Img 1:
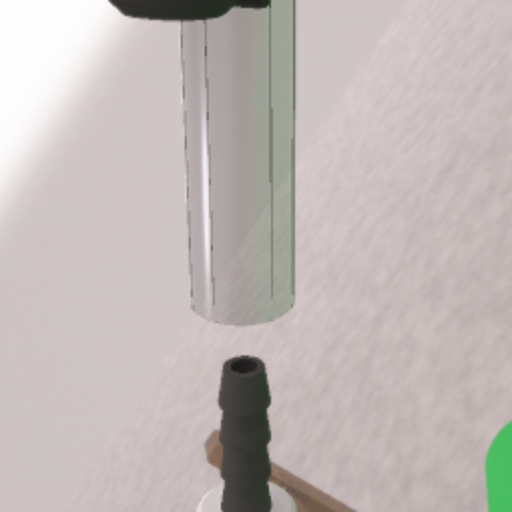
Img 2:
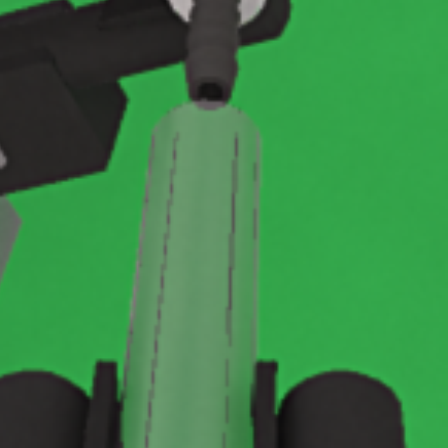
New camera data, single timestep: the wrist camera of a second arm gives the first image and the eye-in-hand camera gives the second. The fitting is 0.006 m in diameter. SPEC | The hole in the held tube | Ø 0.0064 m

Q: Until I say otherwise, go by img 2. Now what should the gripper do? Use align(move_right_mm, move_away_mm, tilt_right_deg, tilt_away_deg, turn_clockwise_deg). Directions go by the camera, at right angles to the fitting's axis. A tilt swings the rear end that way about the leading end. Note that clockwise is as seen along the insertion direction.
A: align(0.0, 0.0, 0, 0, 0)
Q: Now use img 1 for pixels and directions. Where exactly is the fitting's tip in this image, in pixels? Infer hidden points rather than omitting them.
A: [243, 366]
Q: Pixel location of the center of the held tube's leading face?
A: [242, 302]
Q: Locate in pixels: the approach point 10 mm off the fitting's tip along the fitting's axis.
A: [242, 284]
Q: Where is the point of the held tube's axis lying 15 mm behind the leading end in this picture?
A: [240, 170]
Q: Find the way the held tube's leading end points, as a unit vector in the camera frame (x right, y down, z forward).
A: [-0.01, 0.93, 0.36]
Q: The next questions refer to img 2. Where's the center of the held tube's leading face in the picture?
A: [206, 141]
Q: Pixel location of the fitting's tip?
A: [209, 93]
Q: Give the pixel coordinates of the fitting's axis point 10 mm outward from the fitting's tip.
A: [205, 156]
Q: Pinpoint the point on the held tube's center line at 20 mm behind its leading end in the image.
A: [196, 288]
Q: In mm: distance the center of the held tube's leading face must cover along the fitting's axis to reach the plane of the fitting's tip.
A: 7.8 mm
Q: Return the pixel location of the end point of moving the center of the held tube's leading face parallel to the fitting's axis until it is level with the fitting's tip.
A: [209, 93]
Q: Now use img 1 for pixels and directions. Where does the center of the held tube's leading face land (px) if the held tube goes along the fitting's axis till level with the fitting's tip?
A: [243, 366]
